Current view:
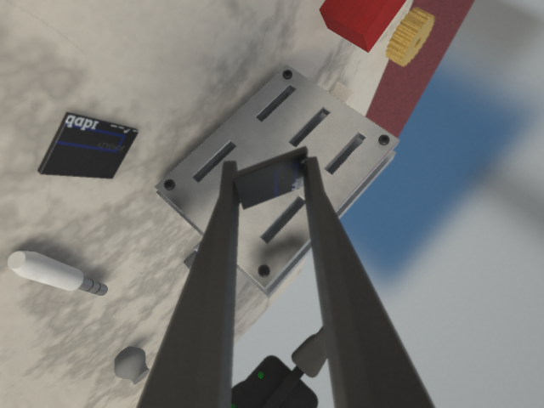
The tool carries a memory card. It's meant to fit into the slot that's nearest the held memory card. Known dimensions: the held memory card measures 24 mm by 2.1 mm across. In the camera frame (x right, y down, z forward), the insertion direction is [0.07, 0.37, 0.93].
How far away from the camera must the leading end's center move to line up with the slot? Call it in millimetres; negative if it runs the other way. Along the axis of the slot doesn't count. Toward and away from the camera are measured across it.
0.3
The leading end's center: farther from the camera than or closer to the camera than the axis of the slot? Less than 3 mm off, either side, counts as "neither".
neither
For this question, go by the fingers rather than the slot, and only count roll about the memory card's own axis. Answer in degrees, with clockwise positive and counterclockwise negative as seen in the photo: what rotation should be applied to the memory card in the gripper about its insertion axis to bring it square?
+19.1°
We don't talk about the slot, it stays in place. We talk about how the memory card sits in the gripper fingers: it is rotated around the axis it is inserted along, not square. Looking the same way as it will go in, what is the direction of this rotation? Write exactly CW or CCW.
CCW
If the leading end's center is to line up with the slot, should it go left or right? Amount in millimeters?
Right, 3.4 mm
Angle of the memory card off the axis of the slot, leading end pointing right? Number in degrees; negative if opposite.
-2.6
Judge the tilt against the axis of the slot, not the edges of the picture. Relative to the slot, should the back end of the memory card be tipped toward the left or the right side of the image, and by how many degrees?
Toward the left side, 2.6 degrees
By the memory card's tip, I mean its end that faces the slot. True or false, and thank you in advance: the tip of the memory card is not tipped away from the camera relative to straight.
False
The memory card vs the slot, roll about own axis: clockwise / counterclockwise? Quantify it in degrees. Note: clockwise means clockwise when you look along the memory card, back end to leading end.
Clockwise, 25.8°
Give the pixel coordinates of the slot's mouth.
(283, 218)
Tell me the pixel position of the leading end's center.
(271, 196)
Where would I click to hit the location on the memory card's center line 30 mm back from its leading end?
(270, 164)
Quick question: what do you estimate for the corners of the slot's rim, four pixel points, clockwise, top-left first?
(299, 195), (306, 201), (267, 242), (260, 236)
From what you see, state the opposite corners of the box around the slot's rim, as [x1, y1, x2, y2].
[260, 195, 306, 242]
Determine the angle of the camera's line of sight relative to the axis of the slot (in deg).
19.4°
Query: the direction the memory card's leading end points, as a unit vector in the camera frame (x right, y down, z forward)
[0.02, 0.30, 0.95]
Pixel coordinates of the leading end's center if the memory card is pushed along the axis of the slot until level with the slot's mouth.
(276, 220)
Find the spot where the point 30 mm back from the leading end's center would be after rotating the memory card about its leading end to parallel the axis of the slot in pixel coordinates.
(264, 158)
